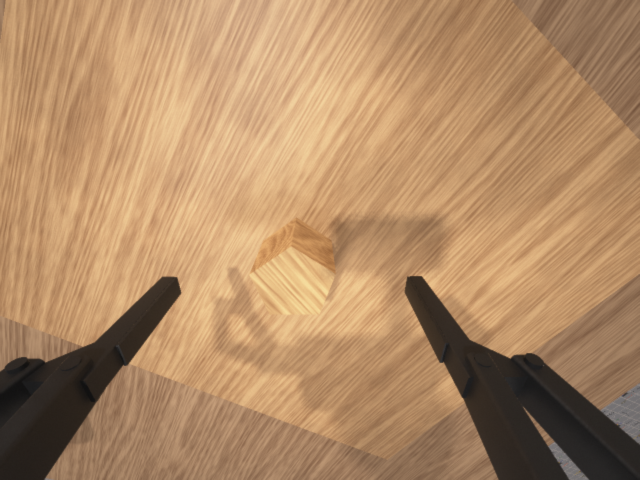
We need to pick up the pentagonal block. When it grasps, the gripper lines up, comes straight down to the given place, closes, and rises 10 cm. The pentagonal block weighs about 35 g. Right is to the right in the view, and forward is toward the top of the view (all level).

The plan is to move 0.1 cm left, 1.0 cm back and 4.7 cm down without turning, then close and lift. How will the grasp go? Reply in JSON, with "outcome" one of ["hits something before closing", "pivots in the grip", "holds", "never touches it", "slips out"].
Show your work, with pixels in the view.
Open fingertips: [215, 254] and [379, 254]
Their height above the table: 1.1 cm
Way in: clear.
The fingers overlap it by 3.1 cm from their tips.
Width at the pads: 4.5 cm
Once gripped, the pads press on it about 20° from head-on.
Weight: about 35 g
Center of mass: [295, 266], 0.3 cm horizontally from the middle of where it's gripped
The pads can hold that.
Answer: {"outcome": "holds"}

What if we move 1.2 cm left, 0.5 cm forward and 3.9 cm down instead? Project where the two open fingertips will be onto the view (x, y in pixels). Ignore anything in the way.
[189, 239] and [367, 239]

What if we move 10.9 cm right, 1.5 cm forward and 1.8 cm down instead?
[406, 238] and [609, 238]

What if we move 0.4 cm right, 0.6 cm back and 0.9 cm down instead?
[199, 284] and [406, 283]

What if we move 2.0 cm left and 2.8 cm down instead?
[166, 256] and [355, 256]

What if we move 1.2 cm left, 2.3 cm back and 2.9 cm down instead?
[189, 289] and [365, 288]

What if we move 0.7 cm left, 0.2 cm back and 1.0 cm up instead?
[153, 303] and [395, 302]

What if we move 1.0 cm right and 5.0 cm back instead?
[219, 361] and [411, 360]

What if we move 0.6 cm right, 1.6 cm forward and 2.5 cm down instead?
[206, 231] and [405, 231]
